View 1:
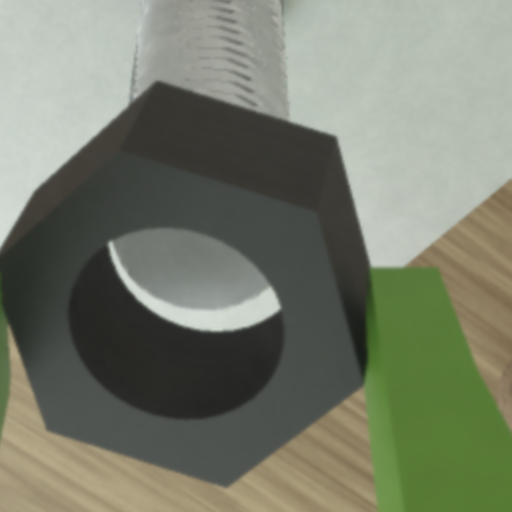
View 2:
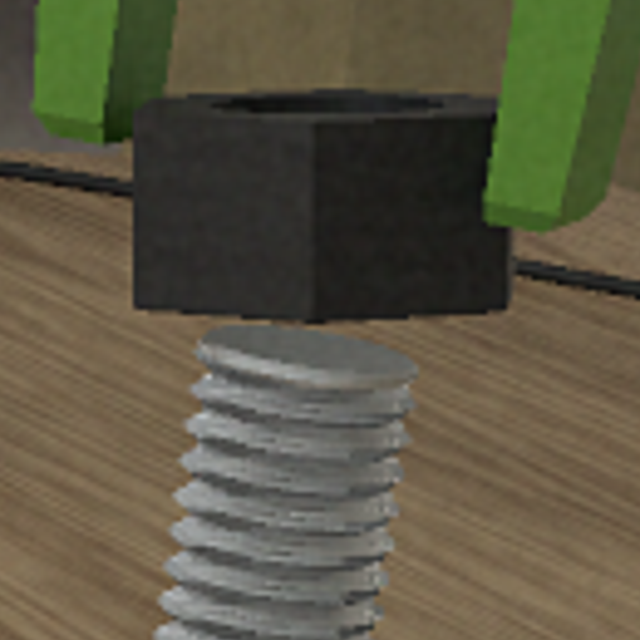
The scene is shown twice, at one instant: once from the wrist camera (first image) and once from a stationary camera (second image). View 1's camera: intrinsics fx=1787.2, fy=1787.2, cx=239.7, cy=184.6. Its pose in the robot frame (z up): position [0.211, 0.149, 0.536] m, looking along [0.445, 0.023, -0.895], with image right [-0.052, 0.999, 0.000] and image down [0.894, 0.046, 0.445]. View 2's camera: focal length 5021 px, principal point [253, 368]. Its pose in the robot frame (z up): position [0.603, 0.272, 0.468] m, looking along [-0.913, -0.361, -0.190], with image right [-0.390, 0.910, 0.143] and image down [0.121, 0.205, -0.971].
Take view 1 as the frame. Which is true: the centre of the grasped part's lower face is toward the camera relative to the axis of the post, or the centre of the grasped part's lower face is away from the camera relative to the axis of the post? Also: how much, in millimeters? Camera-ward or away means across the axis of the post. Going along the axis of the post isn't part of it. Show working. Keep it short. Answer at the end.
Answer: View 1: leading end at [207, 242], post at [203, 234]
View 2: leading end at [327, 299], post at [310, 348]
Let g be the gap along the axis, d the offset away from view 1's camera, and s the offset to the right in view 1
s ≈ 0.3 mm
In view 1 it looks 0.6 mm out along the axis: 0.47 g + 0.88 d = 0.6
In view 2 it looks 3.6 mm out along the axis: 0.98 g - 0.17 d - 0.06 s = 3.6
Solving: g = 3.5 mm, d = -1.2 mm
Final answer: 1.2 mm toward
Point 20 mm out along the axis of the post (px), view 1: [198, 362]
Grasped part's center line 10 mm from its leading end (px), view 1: [184, 303]
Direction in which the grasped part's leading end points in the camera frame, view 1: [0.16, -0.43, 0.89]
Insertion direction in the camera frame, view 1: [0.00, -0.45, 0.90]
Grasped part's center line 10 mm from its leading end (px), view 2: [327, 156]
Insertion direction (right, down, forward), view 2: [-0.14, 0.97, 0.19]
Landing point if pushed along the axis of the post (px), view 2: [320, 347]
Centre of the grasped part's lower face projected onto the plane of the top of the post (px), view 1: [207, 223]
